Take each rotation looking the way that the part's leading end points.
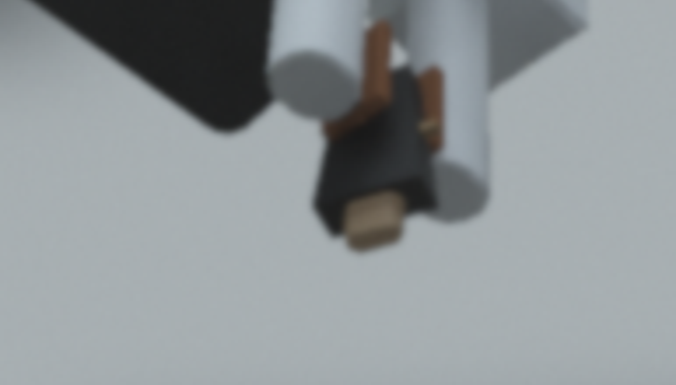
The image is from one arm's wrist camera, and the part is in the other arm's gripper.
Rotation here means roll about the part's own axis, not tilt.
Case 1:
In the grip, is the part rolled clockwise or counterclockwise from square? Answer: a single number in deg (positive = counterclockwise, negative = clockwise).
20
